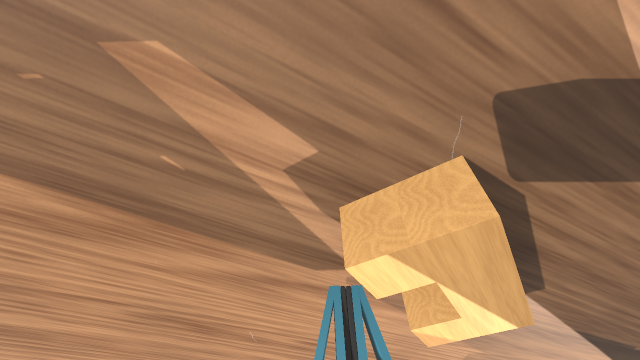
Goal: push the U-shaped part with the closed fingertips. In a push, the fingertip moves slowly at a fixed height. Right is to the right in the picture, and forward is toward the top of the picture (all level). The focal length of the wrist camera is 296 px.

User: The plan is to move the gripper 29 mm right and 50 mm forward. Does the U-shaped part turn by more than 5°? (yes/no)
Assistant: yes

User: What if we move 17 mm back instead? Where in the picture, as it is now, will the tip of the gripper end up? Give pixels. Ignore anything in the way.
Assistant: (343, 308)

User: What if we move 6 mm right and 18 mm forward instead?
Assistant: (363, 263)

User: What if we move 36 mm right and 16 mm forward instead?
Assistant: (446, 265)
